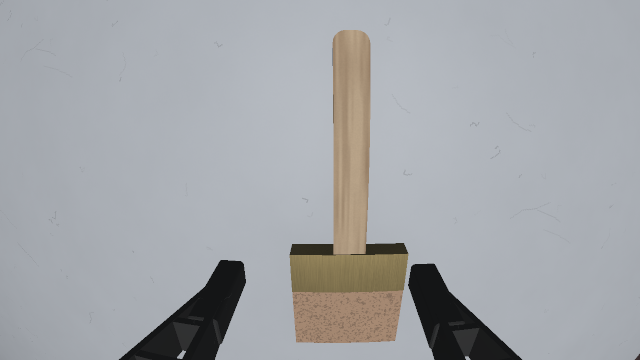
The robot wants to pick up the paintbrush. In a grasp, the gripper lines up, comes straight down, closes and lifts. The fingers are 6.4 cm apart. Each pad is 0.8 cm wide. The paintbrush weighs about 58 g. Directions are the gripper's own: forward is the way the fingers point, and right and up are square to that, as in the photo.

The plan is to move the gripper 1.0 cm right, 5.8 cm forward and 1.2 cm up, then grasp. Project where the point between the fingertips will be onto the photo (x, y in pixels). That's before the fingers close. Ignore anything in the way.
(347, 195)

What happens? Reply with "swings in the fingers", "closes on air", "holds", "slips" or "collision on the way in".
holds

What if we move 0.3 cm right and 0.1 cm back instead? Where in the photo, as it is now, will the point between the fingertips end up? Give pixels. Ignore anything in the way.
(334, 278)

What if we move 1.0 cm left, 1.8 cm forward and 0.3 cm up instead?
(303, 245)
